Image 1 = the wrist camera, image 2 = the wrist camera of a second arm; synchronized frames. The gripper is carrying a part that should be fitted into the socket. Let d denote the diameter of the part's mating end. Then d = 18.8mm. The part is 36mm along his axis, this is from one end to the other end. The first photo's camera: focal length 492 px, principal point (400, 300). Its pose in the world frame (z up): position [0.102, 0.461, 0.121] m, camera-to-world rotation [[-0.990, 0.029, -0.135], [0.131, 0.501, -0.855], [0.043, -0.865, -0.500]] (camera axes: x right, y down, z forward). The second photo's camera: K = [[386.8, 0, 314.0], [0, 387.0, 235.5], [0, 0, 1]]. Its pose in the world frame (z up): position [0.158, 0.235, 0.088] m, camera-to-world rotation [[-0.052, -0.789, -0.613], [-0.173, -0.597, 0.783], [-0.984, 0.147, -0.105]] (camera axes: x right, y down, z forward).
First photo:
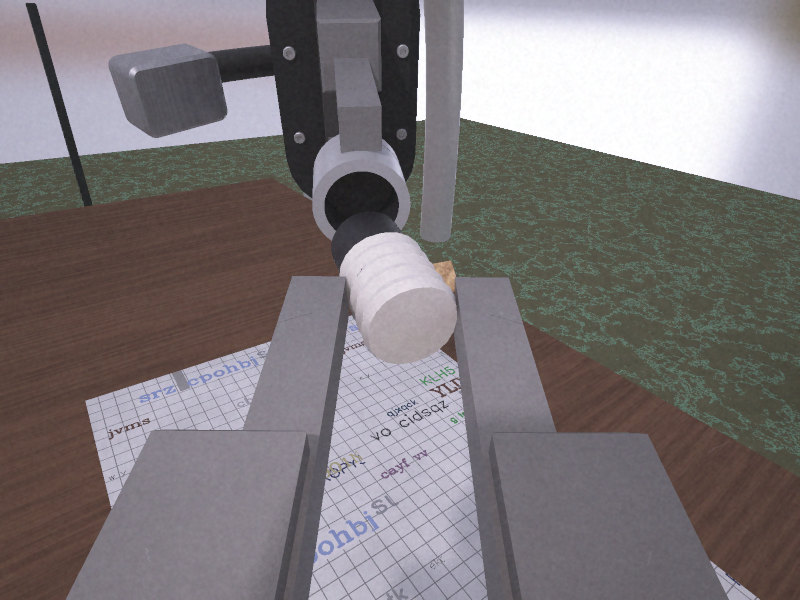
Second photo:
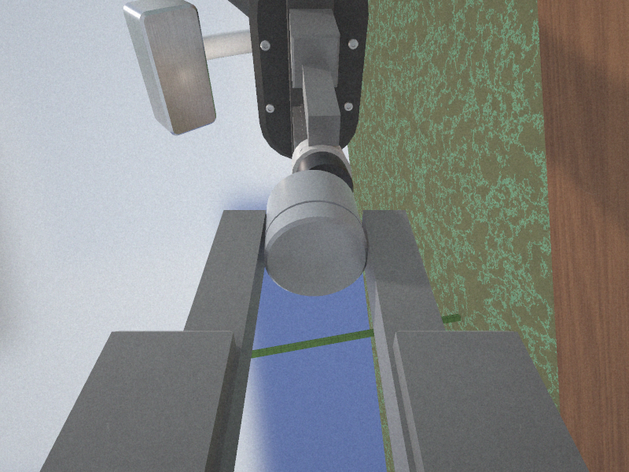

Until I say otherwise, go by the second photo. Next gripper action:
Tilt the part's back end 12° toward the camera, pivoting on its tip. Shift the part 0.0051 m left and 0.0007 m toward the camera. Then guide it straight in.
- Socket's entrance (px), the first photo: (361, 207)
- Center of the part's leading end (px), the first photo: (365, 242)
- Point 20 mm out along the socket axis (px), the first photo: (367, 243)
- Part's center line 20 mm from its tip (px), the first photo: (389, 284)
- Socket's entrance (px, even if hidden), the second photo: (311, 209)
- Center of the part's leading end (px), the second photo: (325, 190)
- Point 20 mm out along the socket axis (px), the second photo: (308, 177)
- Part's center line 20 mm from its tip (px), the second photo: (320, 173)
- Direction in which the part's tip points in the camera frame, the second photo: [0.06, 0.43, -0.90]
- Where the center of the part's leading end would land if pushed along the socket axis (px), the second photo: (328, 208)
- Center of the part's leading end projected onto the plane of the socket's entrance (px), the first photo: (362, 223)
